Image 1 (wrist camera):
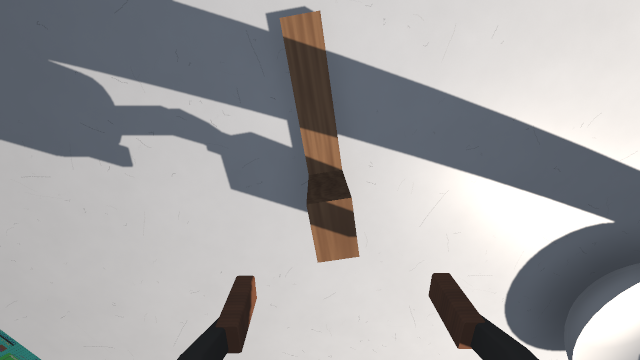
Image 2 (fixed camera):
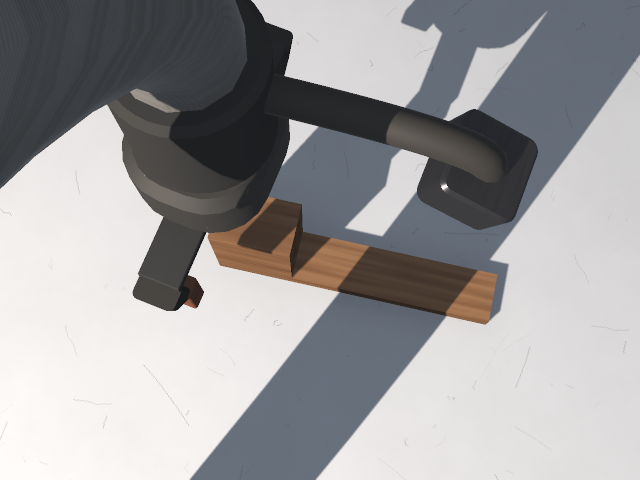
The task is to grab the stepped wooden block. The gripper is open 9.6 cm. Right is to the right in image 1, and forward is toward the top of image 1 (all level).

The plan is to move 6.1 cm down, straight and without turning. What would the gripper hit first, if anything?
Nothing

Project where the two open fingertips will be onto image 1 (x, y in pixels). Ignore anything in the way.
(273, 230) and (396, 228)

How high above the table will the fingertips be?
5.0 cm
